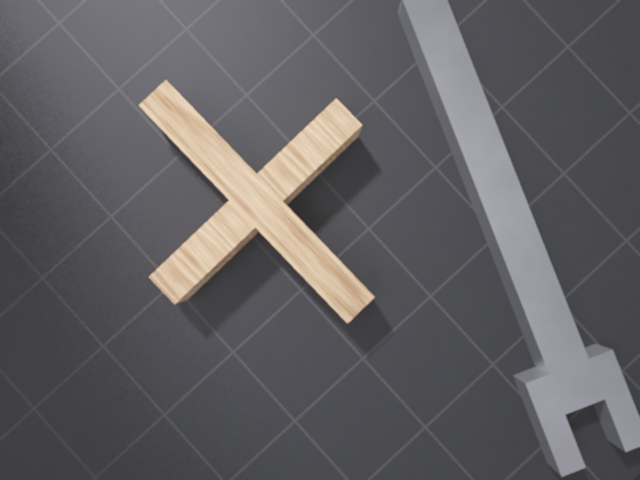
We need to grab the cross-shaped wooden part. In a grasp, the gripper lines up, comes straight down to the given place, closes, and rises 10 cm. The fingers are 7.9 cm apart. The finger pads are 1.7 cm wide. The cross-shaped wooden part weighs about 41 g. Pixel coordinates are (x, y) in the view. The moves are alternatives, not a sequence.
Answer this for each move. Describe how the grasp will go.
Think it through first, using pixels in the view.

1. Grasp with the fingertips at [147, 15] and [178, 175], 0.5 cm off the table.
Way in: clear.
The fingers overlap it by 1.2 cm from their tips.
They only catch its edge, so the first finger pushes it aside.
Answer: A finger catches its edge, and pushes it aside.

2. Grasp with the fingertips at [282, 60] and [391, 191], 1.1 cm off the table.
Way in: clear.
The fingers overlap it by 0.7 cm from their tips.
Width at the pads: 1.7 cm
Once gripped, the pads press on it head-on.
Weight: about 41 g
Center of mass: [259, 203], 5.1 cm horizontally from the middle of where it's gripped
The pads can hold that.
Answer: It's held firmly, and lifts cleanly.
